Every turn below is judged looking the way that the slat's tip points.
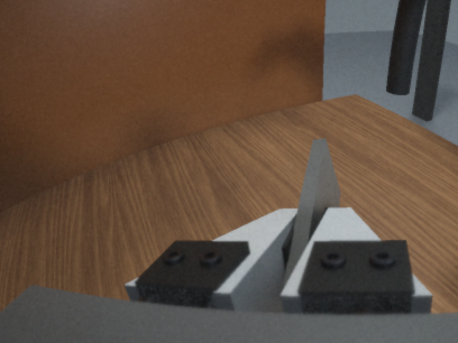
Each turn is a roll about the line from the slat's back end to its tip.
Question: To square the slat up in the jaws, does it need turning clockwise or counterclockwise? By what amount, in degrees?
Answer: Clockwise, 7°
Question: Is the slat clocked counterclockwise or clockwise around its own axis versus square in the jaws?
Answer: Counterclockwise
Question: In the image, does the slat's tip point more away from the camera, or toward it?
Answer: Away
